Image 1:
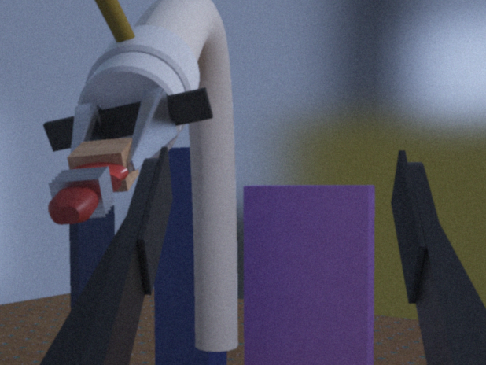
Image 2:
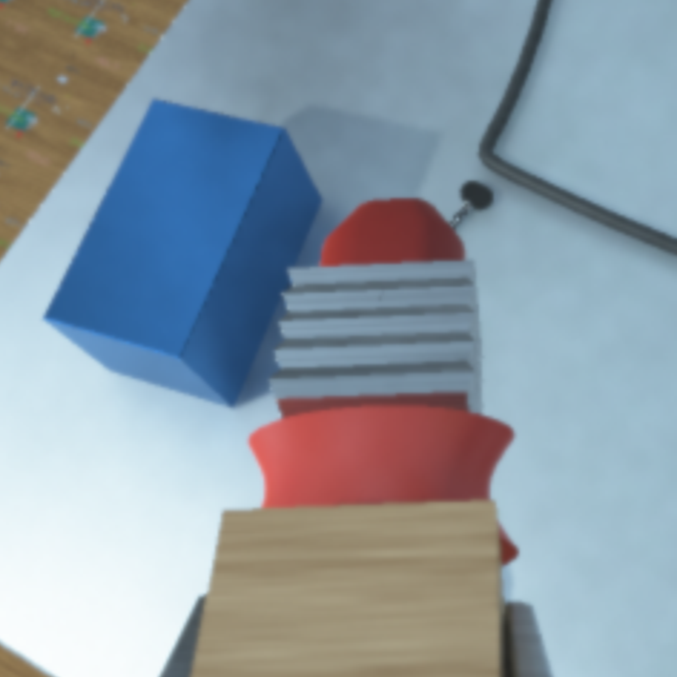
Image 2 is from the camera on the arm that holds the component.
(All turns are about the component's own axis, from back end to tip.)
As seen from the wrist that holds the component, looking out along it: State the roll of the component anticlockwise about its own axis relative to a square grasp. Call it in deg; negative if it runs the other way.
6.7
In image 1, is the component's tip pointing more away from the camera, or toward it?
toward
